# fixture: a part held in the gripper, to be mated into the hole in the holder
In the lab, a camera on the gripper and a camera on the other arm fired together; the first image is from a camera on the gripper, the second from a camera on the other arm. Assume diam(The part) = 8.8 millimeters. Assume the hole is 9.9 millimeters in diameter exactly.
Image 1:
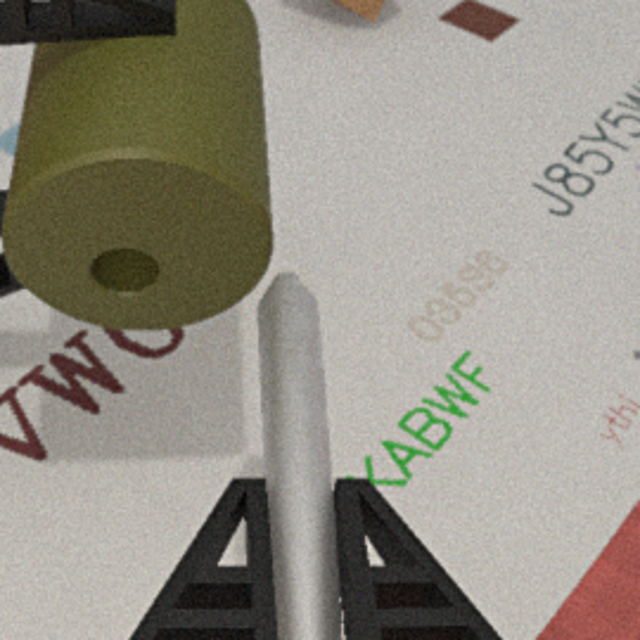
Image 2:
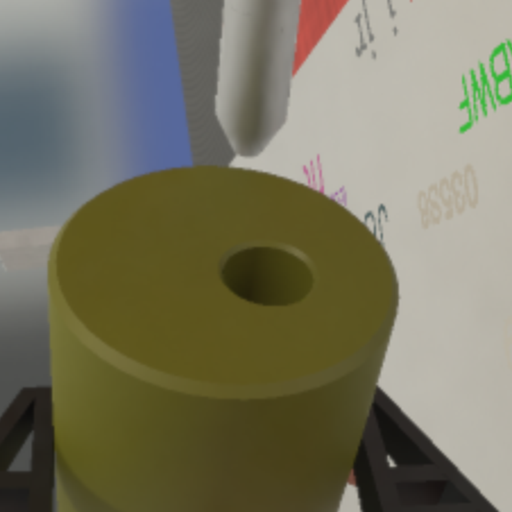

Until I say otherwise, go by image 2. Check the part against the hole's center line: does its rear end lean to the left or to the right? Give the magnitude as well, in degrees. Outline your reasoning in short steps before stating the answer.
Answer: Tip at (247, 149)
10 mm back along its center line: (254, 80)
If it were straight, that would be at (254, 80)
The difference has a component of 0.0 px to the right
At about 8.32 px/mm, that's 0.0 / 8.32 = 0.0 mm
Its rear end leans asin(0.0 / 10) = 0° that way
Final answer: 0°

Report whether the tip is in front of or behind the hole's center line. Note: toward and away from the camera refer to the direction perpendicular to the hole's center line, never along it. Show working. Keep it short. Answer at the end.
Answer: Image 2: tip at (247, 149), hole at (268, 271)
Image 1: tip at (286, 279), hole at (125, 273)
Let g be the gap along the axis, d the offset away from image 2's camera, and s the offset to the right in image 2
s ≈ -4.3 mm
In image 2 it looks 14.8 mm out along the axis: 0.77 g + 0.64 d + 0.02 s = 14.8
In image 1 it looks 23.3 mm across the axis (right is positive): 0.99 d - 0.13 s = 23.3
Solving: g = 0.2 mm, d = 23.0 mm
Final answer: Behind

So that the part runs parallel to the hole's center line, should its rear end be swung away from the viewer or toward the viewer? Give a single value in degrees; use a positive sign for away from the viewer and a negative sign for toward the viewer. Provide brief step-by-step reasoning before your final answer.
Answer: If it were straight, the part would be seen about 57° from end-on
It's seen about 57° from end-on
Its rear end leans 57 - 57 = 0°
Final answer: 0

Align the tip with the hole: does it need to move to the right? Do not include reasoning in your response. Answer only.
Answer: Yes
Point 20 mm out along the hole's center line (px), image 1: (118, 387)
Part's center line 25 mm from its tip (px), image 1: (295, 426)
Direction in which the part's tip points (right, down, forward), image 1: [0.01, -0.84, 0.54]
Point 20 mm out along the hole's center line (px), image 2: (291, 111)
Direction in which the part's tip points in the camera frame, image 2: [0.00, 0.75, 0.66]
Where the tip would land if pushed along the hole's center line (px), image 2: (247, 152)
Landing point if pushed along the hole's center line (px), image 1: (285, 277)

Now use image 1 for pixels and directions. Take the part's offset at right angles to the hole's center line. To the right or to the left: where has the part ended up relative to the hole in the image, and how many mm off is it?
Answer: To the right, 23.3 mm

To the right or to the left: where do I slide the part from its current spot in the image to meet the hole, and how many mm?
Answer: To the left, 23.3 mm
